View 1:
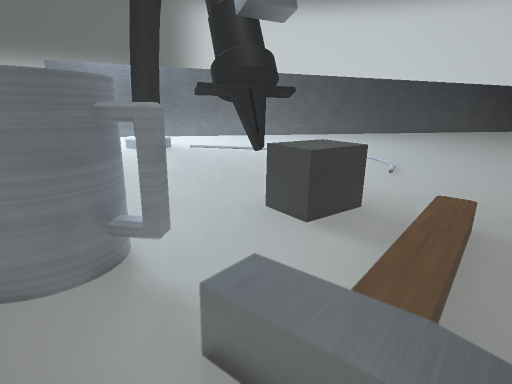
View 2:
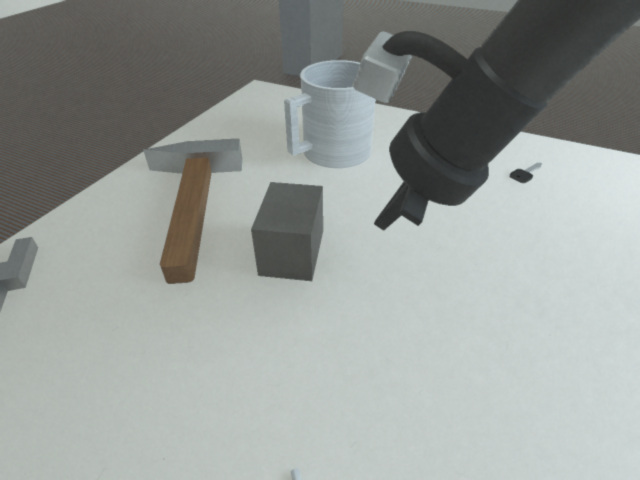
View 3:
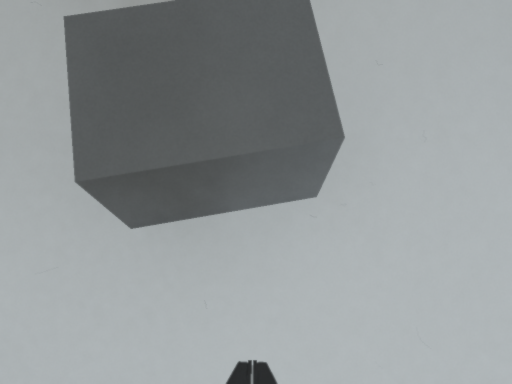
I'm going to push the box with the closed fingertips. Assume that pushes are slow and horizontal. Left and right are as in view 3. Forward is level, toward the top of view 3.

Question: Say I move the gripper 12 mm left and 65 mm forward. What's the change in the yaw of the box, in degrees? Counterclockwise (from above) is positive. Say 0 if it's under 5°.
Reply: 0

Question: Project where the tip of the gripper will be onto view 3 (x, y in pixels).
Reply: [209, 138]

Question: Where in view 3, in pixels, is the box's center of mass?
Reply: [208, 119]
